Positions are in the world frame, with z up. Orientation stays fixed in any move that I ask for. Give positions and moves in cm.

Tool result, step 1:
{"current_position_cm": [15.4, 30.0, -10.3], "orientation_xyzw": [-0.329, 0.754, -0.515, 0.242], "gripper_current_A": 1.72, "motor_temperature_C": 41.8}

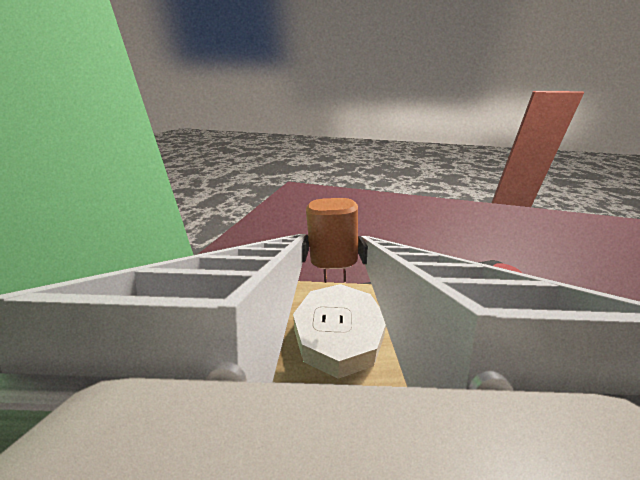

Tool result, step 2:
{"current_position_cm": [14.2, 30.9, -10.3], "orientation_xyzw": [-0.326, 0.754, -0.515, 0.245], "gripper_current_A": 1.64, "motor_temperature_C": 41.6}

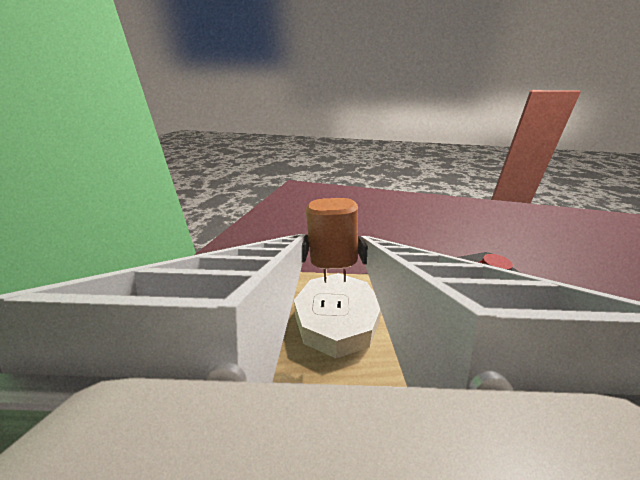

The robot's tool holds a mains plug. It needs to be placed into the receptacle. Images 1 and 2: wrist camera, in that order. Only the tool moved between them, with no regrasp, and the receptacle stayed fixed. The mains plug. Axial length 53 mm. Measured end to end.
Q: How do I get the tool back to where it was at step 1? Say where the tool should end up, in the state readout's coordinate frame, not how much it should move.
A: [15.4, 30.0, -10.3]
